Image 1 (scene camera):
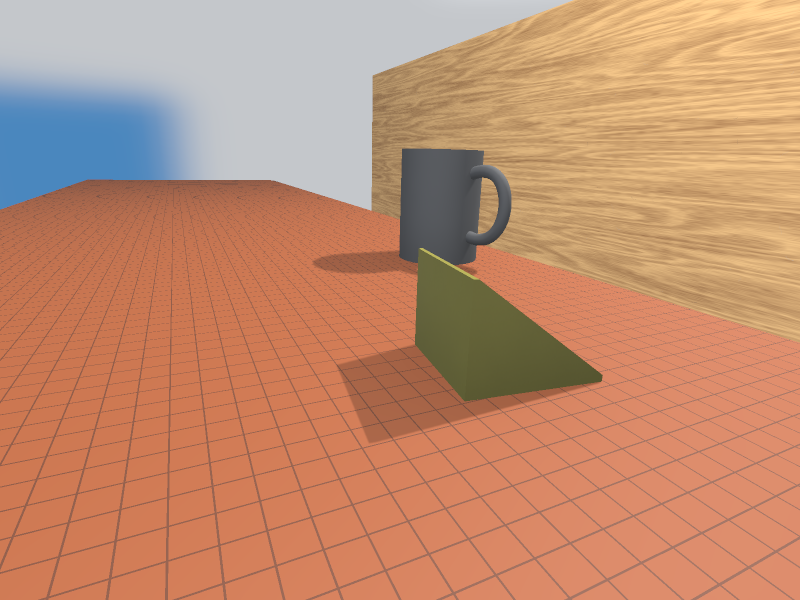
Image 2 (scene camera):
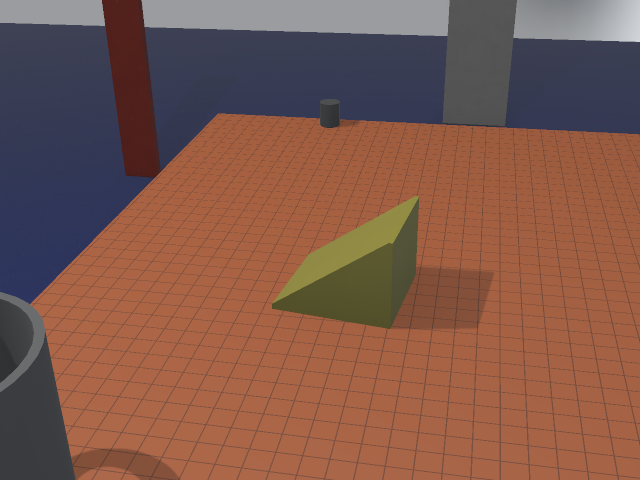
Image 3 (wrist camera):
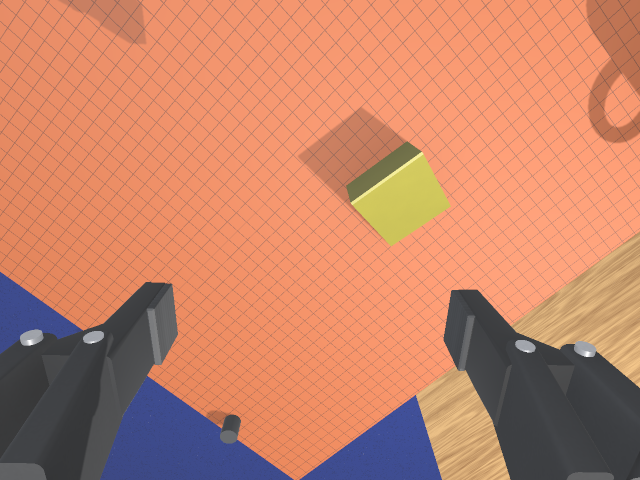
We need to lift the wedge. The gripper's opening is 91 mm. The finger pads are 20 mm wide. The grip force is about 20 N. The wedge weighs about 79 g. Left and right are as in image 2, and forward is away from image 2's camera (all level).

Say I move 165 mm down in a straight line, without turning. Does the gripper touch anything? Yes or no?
Yes
